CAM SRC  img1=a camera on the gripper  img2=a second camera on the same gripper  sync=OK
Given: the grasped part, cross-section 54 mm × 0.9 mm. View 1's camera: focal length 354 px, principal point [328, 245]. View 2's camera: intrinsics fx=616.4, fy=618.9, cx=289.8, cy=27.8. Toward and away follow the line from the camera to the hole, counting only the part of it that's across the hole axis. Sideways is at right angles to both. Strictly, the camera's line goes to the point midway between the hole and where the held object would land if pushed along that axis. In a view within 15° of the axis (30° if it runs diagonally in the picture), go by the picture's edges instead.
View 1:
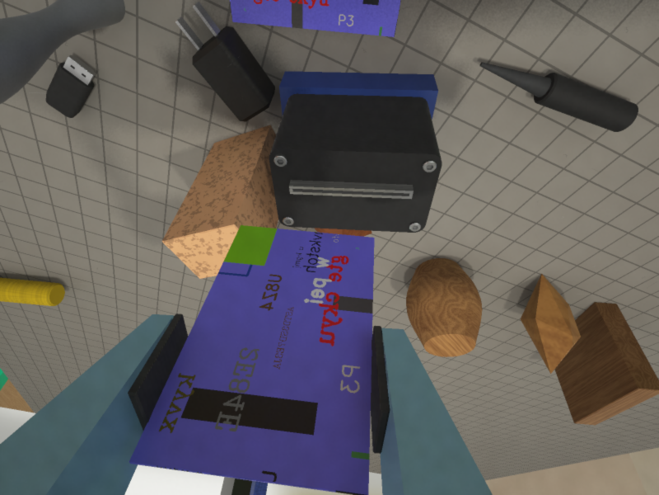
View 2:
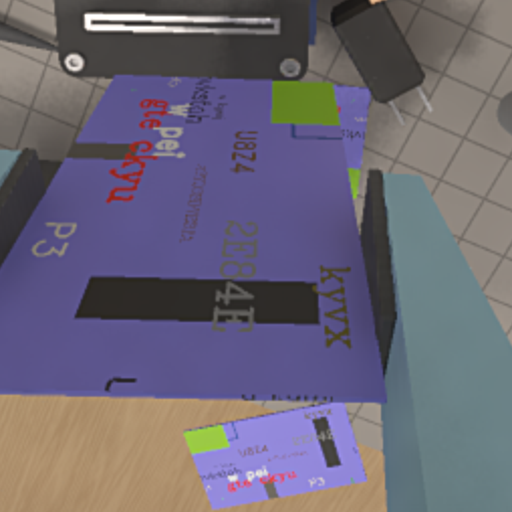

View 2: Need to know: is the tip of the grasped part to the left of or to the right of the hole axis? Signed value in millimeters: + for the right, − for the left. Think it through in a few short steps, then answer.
Leading end at [224, 80], hole at [182, 24]
Gap along the axis ≈ 32.3 mm
Pushed straight in, it lands at [238, 43]
Its miss has a component of 57.9 px to the right
Scale that way ≈ 3.37 px/mm
Offset = 57.9 / 3.37 = 17.2 mm
Answer: 17.2

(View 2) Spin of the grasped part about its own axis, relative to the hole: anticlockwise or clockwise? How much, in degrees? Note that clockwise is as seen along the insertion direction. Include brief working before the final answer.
Across its leading end, its midline runs from [121, 76] to [327, 83]
Matched to the hole, that would run from [121, 78] to [327, 81]
So it's rolled about 2° clockwise
Answer: Clockwise, 2 degrees

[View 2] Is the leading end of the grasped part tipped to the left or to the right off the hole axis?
Left

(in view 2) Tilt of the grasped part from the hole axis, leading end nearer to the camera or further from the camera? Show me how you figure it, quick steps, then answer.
Leading end at [224, 80]
50 mm back along its center line: [199, 206]
If it were straight, that would be at [188, 179]
The difference has a component of 19.3 px further from the camera
At about 5.25 px/mm, that's 19.3 / 5.25 = 3.7 mm
Its back end leans asin(3.7 / 50) = 4° that way, so its leading end points nearer to the camera
Answer: Nearer

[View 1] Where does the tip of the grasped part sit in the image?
[306, 231]

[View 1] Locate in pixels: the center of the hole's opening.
[350, 192]

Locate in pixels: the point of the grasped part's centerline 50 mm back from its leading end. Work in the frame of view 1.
[280, 339]

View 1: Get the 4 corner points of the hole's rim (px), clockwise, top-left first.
[293, 188], [408, 193], [407, 196], [294, 191]

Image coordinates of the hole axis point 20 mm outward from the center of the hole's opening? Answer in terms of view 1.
[348, 222]

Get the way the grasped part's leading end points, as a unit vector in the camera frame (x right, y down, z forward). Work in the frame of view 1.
[0.11, -0.66, 0.74]

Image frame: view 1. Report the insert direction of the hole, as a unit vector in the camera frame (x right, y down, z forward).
[0.08, -0.74, 0.67]

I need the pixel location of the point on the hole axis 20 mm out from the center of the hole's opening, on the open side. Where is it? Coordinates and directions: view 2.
[168, 43]

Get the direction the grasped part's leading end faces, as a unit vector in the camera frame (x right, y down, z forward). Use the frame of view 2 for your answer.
[-0.01, -0.36, 0.93]

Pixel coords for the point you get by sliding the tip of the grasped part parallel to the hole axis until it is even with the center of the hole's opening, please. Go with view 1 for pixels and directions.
[314, 181]

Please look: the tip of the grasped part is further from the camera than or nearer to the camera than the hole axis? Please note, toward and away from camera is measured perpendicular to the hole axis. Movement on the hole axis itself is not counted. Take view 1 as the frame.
Nearer

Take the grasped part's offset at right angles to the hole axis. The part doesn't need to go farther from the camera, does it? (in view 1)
Yes, it does.
